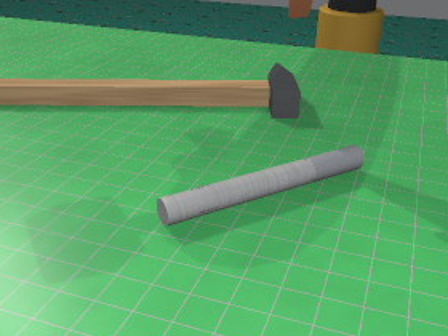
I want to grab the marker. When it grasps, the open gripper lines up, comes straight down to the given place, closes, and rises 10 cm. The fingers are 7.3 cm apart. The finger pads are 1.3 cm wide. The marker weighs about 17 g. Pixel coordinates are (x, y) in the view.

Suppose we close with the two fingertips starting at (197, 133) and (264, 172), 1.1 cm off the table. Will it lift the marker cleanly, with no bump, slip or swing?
No.
